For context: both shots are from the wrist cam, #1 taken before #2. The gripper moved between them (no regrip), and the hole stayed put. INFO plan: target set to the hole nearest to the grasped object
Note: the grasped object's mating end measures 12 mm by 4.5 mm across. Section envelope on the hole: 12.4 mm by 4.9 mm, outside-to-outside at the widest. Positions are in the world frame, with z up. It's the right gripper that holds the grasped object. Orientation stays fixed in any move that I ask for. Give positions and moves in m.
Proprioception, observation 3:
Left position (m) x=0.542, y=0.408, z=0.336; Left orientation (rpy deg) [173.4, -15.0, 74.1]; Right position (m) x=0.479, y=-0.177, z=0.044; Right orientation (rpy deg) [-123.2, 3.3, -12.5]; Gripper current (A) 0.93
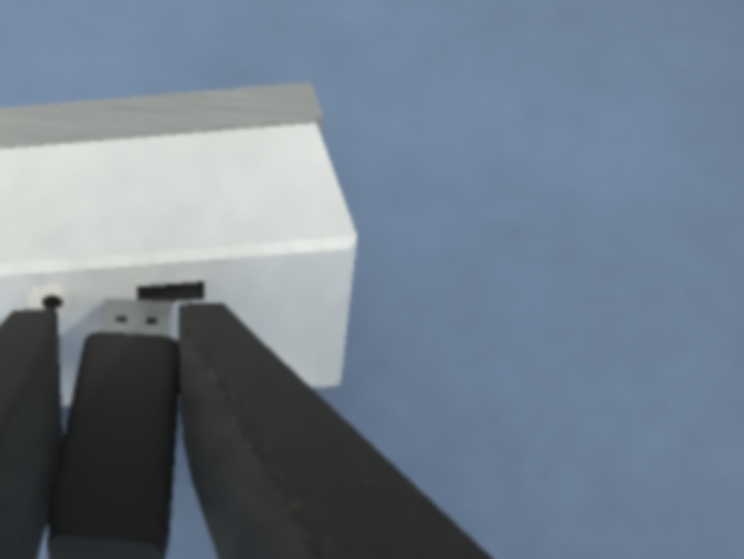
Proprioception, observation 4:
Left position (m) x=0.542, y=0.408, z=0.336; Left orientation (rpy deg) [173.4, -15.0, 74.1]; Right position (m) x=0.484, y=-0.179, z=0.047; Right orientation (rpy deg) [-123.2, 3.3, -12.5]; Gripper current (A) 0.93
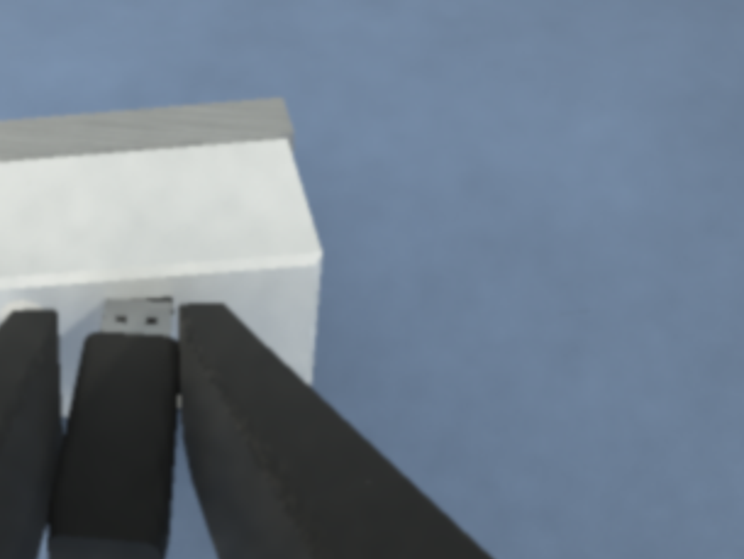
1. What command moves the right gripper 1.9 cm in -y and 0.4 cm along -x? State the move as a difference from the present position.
x=-0.004, y=-0.019, z=0.000
